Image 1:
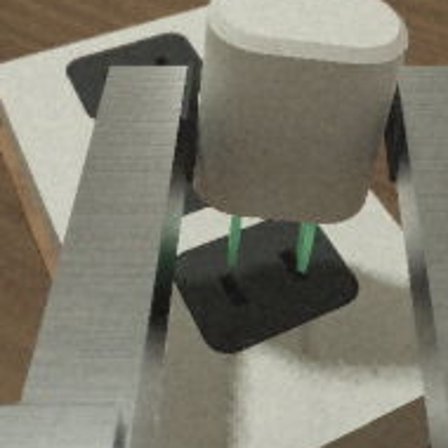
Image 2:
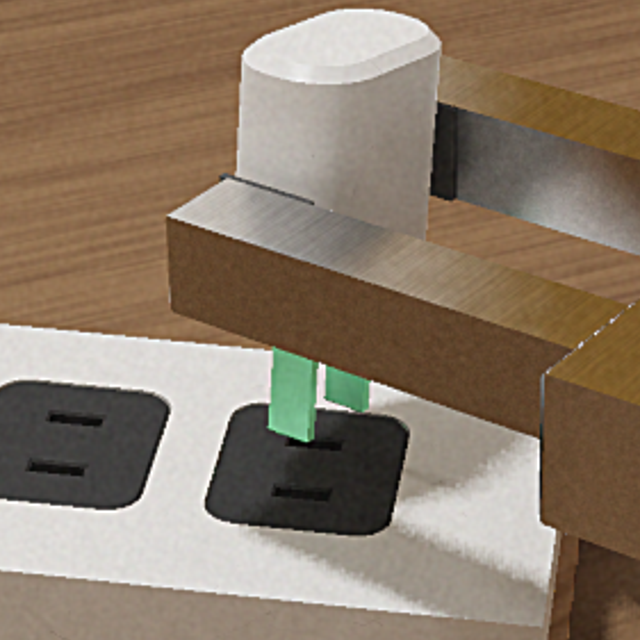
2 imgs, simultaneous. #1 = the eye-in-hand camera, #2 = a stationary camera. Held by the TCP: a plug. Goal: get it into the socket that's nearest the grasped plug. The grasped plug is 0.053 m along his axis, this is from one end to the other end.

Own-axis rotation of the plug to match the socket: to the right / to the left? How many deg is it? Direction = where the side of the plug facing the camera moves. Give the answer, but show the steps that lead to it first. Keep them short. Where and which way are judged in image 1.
Across its lower end, its midline runs from (227,253) to (305,259)
Matched to the socket, that would run from (231,267) to (300,245)
So it's rolled about 28° to the left
So: 28° right
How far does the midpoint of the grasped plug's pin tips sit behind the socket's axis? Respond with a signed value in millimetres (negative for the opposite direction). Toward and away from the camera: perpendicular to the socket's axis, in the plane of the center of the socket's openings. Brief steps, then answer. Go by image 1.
Image 1: lower end at (266,256), socket at (263,277)
Image 2: lower end at (318,420), socket at (308,467)
Let g be the gap along the axis, d the offset away from image 1's camera, and s the offset to the right in image 1
s ≈ 0.5 mm
In image 1 it looks 3.7 mm out along the axis: 0.6 g + 0.8 d = 3.7
In image 2 it looks 1.1 mm across the axis (right is positive): -0.83 d + 0.55 s = 1.1
Solving: g = 7.5 mm, d = -1.0 mm
So: -1.0
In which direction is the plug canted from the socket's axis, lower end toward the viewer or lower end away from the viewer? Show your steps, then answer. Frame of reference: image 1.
If it were straight, the plug would be seen about 38° from end-on
It's seen about 41° from end-on
Its top leans 41 - 38 = 3° away from the viewer, so its lower end points toward the viewer
So: toward
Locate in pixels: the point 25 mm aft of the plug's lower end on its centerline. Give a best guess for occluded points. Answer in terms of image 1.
(284,155)
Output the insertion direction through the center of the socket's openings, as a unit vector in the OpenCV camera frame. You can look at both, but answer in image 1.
[-0.02, 0.75, 0.66]
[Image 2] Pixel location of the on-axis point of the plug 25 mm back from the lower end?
(330,245)
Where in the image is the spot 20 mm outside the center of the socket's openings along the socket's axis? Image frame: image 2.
(313,337)
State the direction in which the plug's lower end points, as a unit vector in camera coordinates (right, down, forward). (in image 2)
[-0.06, 0.90, 0.43]
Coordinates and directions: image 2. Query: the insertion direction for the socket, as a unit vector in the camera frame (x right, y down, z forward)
[-0.03, 0.84, 0.53]
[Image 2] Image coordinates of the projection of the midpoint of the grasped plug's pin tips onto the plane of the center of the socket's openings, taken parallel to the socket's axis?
(316,468)
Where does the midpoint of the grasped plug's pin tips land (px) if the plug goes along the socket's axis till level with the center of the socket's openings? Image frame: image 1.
(266,281)
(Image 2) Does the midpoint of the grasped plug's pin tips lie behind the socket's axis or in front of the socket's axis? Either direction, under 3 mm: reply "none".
none
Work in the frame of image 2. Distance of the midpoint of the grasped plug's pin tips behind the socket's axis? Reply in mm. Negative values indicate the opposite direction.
-0.2
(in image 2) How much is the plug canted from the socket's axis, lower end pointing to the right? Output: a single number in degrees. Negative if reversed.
-1
